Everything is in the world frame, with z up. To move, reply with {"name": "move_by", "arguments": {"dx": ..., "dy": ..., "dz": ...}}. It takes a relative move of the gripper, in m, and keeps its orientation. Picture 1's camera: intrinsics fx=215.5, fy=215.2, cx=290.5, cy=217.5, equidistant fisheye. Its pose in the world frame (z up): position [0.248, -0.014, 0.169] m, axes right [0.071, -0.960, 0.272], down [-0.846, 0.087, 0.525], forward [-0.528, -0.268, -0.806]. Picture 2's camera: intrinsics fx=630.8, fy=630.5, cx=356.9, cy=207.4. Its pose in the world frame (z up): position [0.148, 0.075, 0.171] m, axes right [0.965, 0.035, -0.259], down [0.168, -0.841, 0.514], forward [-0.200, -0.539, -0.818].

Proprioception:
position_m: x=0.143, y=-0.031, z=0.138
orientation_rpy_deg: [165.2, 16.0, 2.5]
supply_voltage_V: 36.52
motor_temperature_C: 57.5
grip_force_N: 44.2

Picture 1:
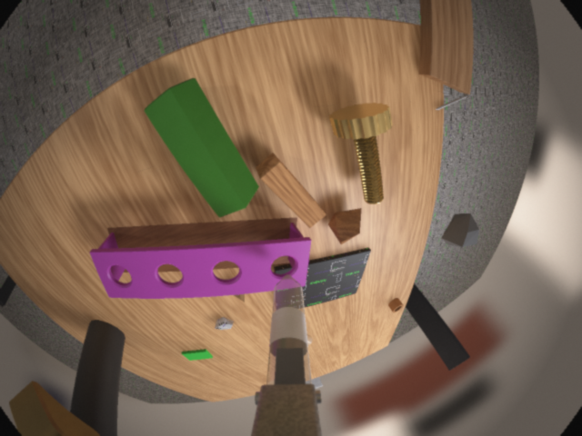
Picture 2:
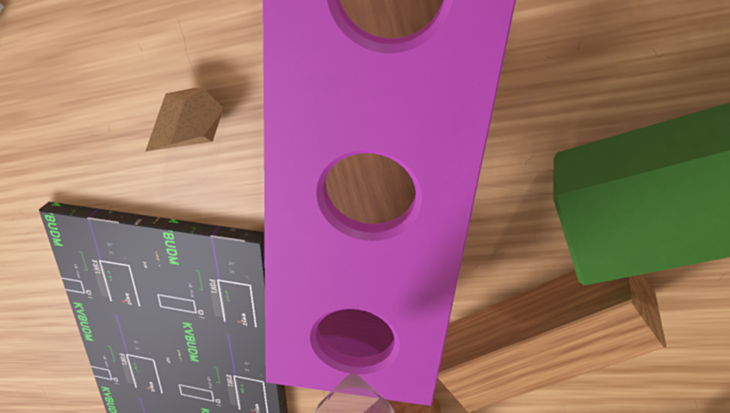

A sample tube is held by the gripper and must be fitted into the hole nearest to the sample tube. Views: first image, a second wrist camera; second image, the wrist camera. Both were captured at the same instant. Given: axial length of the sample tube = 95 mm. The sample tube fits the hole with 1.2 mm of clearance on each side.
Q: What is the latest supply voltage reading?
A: 36.52 V
